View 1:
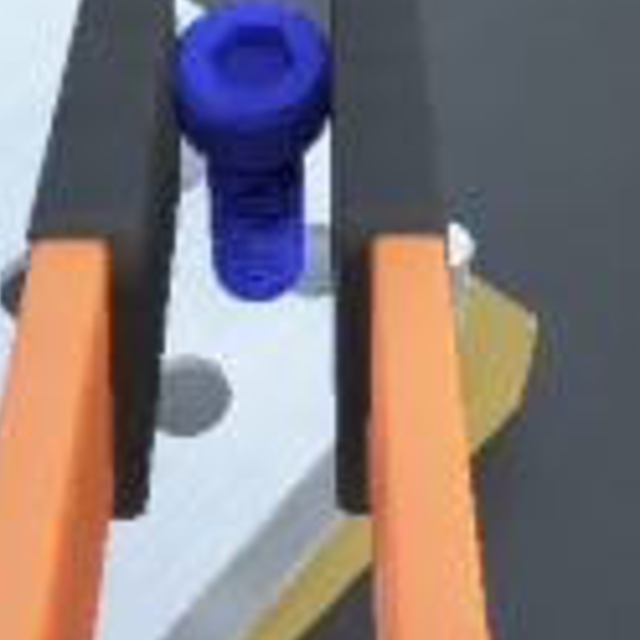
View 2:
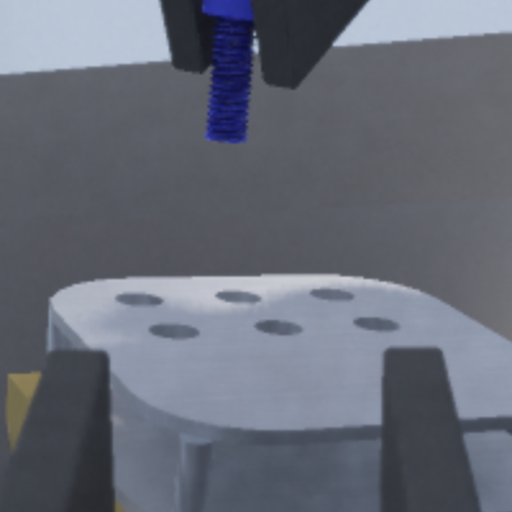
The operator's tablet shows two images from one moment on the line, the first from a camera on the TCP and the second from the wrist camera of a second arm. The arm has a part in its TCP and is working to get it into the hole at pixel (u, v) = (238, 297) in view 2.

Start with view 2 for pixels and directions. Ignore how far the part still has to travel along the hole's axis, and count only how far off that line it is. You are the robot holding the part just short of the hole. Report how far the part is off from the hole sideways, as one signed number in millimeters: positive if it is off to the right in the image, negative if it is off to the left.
-4.9 mm

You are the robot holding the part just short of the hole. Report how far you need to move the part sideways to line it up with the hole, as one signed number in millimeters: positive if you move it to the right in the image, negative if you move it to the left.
+4.9 mm

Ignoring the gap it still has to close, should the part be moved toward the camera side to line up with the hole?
Yes

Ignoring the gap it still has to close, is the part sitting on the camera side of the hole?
No

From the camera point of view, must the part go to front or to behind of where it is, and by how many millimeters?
To front, 6.6 mm
